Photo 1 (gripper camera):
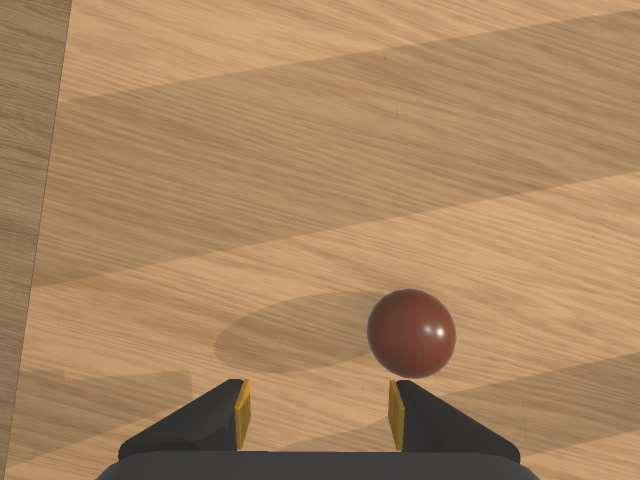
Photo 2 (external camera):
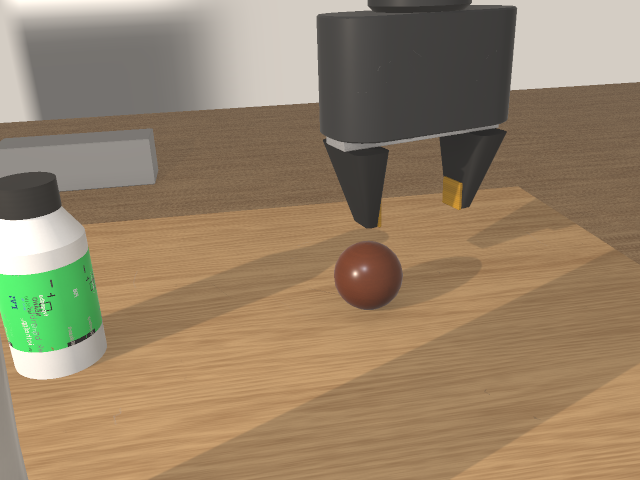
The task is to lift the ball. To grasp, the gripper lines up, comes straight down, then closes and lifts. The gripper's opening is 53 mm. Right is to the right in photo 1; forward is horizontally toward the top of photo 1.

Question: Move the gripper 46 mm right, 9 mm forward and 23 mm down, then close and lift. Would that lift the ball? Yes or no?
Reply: Yes

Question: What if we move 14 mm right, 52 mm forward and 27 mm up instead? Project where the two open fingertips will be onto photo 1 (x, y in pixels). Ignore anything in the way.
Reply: (275, 292) and (465, 293)

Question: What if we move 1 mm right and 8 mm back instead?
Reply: (254, 416) and (391, 417)
